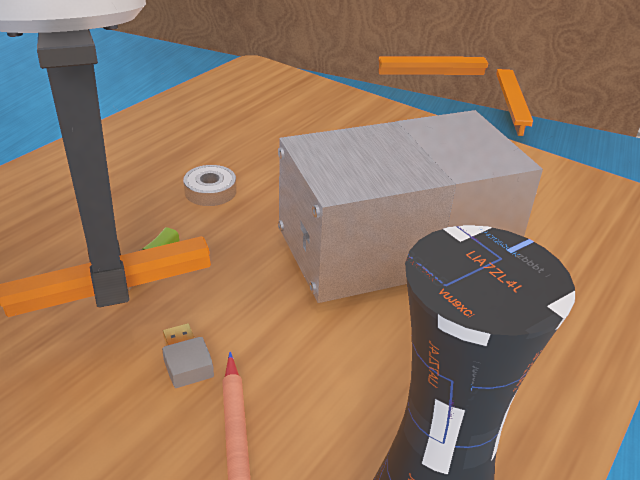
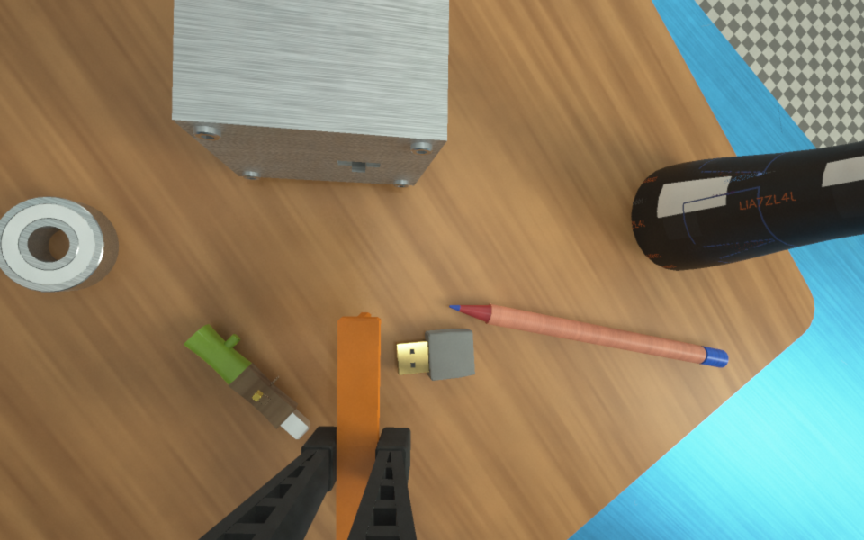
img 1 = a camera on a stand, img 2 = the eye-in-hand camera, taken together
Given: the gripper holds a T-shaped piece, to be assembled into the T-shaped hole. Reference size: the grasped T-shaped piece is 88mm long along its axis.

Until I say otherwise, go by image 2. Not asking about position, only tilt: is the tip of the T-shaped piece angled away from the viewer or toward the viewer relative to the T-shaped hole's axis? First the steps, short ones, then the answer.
If it were straight, the T-shaped piece would be seen about 96° from end-on
It's seen about 100° from end-on
Its back end leans 100 - 96 = 4° away from the viewer, so its tip points toward the viewer
Final answer: toward
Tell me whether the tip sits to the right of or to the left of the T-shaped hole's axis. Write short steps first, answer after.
Tip at (362, 315), T-shaped hole at (359, 167)
Gap along the axis ≈ 46.3 mm
Pushed straight in, it lands at (364, 165)
Its miss has a component of 5.2 px to the right
Scale that way ≈ 3.25 px/mm
Offset = 5.2 / 3.25 = 1.6 mm
Final answer: right
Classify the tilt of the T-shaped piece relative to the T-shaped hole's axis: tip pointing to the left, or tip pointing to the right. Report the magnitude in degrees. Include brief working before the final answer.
Tip at (362, 315)
50 mm back along its center line: (360, 472)
If it were straight, that would be at (359, 477)
The difference has a component of 0.5 px to the right
At about 3.27 px/mm, that's 0.5 / 3.27 = 0.2 mm
Its back end leans asin(0.2 / 50) = 0° that way
Final answer: 0°
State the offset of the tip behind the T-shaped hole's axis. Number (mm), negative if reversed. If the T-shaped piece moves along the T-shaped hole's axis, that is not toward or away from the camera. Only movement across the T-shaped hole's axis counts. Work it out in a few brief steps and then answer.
Image 2: tip at (362, 315), T-shaped hole at (359, 167)
Image 1: tip at (208, 253), T-shaped hole at (304, 238)
Let g be the gap along the axis, d the offset away from image 2's camera, and s the offset to the right in image 2
s ≈ 1.6 mm
In image 2 it looks 44.2 mm out along the axis: 0.97 g + 0.24 d = 44.2
In image 1 it looks -1.6 mm across the axis (down is positive): 0.79 d + 0.62 s = -1.6
Solving: g = 46.4 mm, d = -3.3 mm
Final answer: -3.3
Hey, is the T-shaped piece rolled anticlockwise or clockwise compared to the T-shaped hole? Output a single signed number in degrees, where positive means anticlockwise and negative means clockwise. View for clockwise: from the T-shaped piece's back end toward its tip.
12
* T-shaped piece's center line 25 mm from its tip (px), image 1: (152, 266)
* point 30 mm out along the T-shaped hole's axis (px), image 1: (243, 250)
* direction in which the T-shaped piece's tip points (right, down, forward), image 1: [0.94, -0.23, 0.25]
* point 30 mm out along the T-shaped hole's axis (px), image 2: (357, 262)
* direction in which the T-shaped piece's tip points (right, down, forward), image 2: [0.02, -1.00, -0.06]
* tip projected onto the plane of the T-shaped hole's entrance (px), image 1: (305, 235)
